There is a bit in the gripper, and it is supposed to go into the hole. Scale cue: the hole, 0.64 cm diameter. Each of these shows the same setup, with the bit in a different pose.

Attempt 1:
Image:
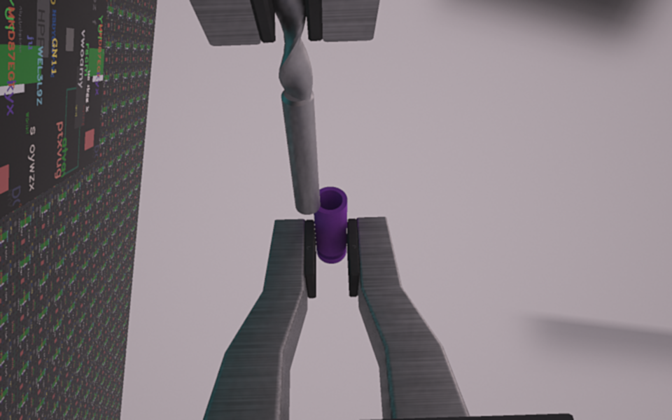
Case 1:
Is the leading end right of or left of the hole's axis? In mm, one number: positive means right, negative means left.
-5.6
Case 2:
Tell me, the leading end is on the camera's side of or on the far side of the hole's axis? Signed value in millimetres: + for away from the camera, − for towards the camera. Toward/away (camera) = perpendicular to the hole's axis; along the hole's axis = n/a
-2.6
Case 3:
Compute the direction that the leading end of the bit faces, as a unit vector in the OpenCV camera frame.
[0.01, 0.60, 0.80]

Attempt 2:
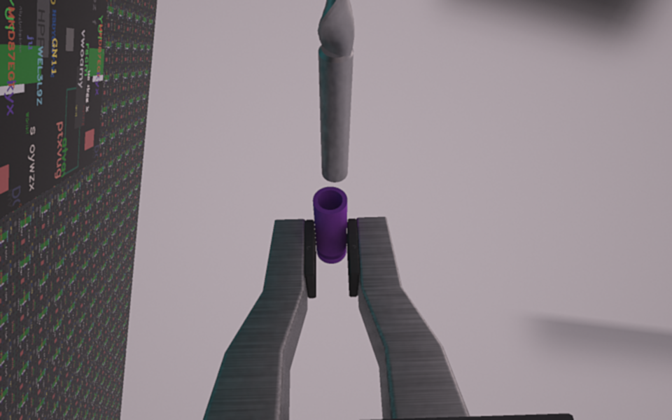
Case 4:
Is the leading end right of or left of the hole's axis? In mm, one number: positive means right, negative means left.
1.2
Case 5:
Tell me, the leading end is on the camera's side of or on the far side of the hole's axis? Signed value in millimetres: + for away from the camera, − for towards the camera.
-0.1
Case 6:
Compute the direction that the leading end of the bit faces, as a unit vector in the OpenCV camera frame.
[-0.01, 0.55, 0.84]
